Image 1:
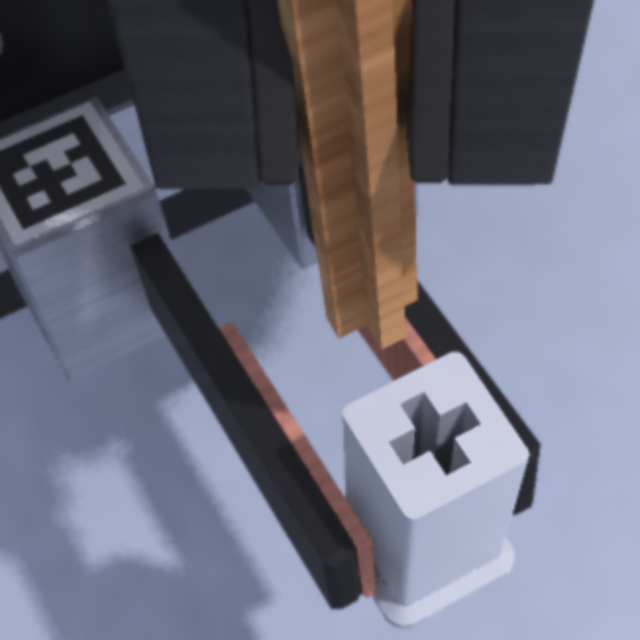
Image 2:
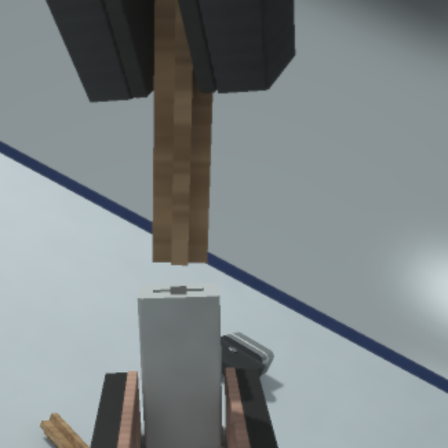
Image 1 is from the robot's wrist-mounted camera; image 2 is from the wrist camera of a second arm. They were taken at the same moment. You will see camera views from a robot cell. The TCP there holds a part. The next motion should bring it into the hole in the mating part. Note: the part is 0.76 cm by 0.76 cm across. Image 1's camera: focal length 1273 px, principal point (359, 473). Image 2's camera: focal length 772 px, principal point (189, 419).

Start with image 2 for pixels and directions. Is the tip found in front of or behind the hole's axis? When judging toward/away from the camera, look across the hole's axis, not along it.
In front
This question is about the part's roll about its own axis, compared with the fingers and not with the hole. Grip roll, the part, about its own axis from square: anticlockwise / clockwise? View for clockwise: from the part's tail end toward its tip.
Anticlockwise
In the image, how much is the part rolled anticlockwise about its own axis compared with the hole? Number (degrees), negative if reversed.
-1
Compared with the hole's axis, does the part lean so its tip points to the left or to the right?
Left
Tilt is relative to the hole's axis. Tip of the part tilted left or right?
Left
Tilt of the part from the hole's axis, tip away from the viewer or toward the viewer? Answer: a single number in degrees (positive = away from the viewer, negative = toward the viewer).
0
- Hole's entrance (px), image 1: (435, 433)
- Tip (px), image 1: (372, 309)
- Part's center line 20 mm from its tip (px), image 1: (360, 169)
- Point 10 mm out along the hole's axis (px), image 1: (441, 378)
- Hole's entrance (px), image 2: (178, 290)
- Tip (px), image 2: (179, 261)
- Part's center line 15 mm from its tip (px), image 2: (182, 148)
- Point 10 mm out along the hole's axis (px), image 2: (176, 224)
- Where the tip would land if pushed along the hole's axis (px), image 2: (181, 302)
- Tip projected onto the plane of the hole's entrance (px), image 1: (371, 343)
